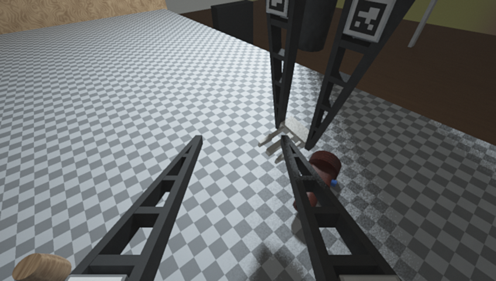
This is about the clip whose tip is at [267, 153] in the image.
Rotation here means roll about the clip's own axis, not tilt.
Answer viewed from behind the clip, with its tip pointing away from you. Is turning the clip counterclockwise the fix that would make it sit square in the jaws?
No
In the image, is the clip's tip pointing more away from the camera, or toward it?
Toward
